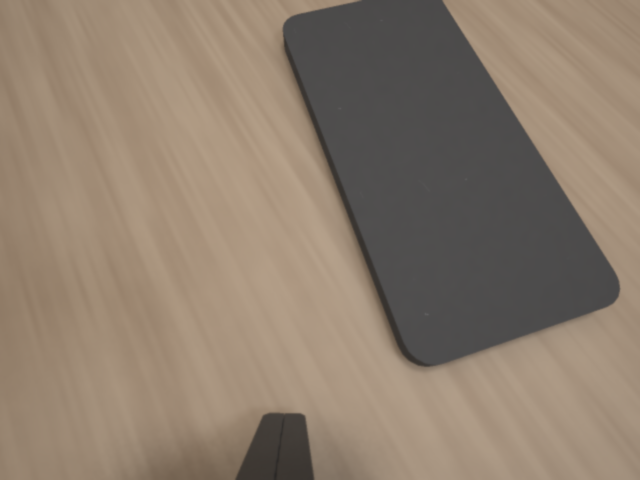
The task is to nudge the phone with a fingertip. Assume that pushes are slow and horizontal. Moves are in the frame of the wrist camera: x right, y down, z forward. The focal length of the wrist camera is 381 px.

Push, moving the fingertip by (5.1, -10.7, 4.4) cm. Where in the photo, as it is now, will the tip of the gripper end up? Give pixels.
(413, 114)

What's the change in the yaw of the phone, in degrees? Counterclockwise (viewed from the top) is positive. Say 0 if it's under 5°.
0
